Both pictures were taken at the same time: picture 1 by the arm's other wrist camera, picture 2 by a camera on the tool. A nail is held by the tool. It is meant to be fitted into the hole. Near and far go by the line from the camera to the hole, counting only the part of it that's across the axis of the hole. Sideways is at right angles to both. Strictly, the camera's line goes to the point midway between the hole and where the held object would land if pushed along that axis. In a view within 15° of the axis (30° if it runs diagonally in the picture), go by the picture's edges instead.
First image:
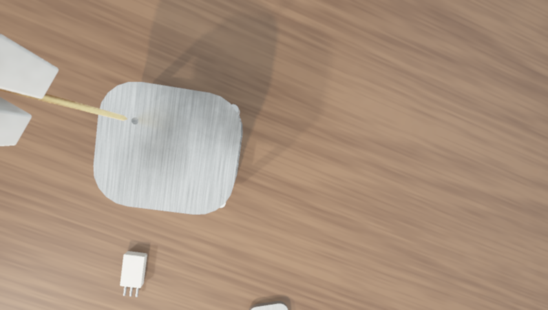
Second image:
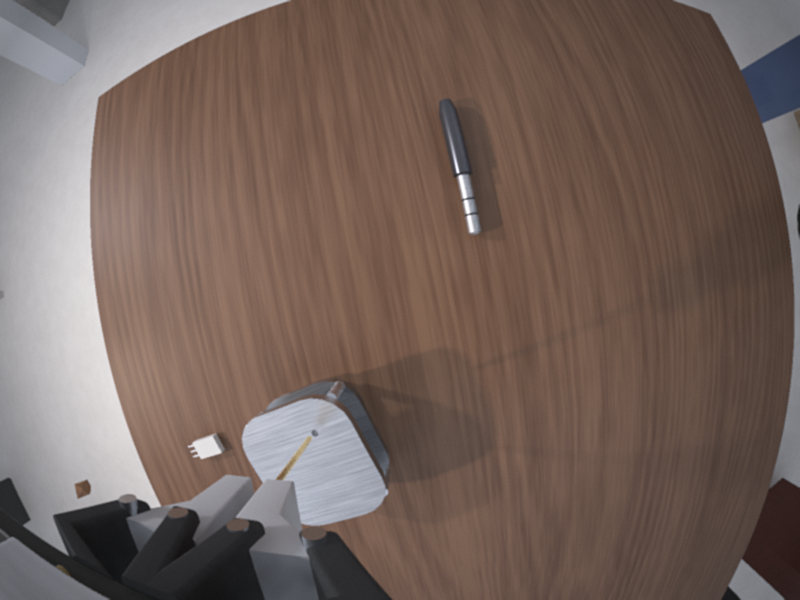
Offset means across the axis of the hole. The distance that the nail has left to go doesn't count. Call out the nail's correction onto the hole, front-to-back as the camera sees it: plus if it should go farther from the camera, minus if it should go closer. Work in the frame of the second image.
+1 mm

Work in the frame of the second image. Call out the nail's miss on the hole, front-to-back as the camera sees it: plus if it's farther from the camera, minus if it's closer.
-1 mm

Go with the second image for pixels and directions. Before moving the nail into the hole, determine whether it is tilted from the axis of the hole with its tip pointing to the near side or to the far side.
far side

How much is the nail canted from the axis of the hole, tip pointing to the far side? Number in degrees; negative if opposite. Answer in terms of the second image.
6

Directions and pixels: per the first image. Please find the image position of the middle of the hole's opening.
(135, 120)

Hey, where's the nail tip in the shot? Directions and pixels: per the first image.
(127, 119)

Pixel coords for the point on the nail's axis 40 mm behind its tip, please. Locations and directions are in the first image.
(56, 100)

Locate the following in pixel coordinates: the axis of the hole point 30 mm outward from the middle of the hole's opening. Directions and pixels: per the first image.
(99, 118)

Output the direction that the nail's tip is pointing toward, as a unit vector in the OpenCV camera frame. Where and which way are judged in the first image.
[0.00, 0.00, 1.00]

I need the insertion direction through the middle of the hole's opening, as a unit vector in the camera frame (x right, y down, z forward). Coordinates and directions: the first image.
[-0.07, -0.09, 0.99]

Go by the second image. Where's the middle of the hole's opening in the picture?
(314, 433)

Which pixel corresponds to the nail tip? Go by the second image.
(311, 436)

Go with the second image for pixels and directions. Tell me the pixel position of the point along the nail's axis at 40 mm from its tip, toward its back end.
(281, 476)

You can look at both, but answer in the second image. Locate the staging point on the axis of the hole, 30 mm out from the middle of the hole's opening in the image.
(293, 466)

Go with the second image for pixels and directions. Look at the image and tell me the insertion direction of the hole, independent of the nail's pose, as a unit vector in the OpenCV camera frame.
[0.03, -0.07, 1.00]

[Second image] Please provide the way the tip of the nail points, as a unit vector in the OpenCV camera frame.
[-0.02, 0.04, 1.00]

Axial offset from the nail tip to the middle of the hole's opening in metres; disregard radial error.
0.005 m

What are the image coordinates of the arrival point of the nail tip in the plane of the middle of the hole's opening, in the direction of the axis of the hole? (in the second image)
(314, 430)

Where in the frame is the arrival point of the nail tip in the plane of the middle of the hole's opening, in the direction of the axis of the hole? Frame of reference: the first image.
(132, 119)
